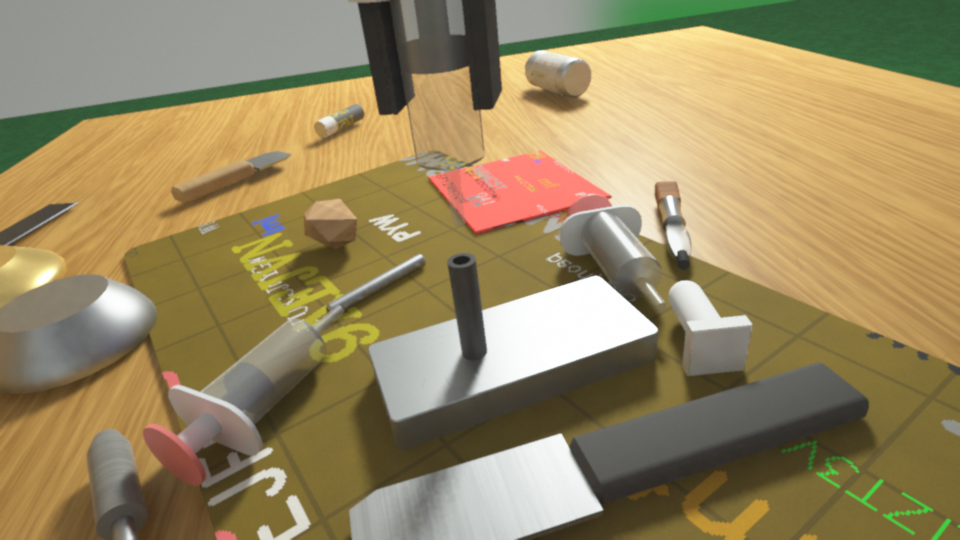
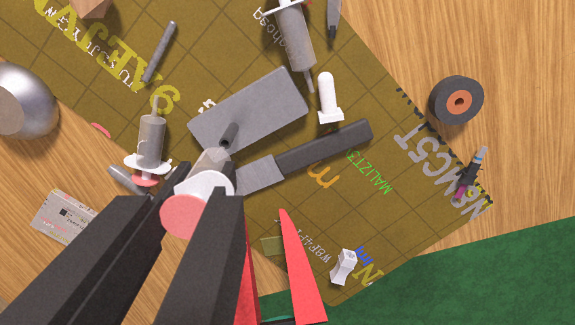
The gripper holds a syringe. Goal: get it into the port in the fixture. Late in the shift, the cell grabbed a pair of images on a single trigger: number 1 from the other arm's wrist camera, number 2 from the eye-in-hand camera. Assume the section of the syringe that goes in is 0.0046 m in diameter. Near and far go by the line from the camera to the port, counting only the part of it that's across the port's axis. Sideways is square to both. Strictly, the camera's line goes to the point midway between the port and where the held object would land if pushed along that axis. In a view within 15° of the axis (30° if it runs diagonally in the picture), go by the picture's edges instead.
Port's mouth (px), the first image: [461, 260]
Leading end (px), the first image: [459, 223]
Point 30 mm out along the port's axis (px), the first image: [448, 168]
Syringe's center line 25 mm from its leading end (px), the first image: [448, 142]
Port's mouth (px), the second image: [225, 143]
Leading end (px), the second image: [222, 148]
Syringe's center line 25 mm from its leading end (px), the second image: [214, 164]
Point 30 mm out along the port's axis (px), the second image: [215, 161]
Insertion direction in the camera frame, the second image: [0.01, -0.43, 0.90]
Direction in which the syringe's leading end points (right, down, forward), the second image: [0.00, -0.43, 0.90]
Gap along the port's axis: 12 mm
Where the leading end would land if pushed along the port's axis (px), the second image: [225, 142]
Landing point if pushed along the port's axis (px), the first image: [464, 258]

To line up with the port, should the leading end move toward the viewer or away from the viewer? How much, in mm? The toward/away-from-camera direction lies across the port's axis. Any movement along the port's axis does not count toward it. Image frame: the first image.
Toward, 1 mm
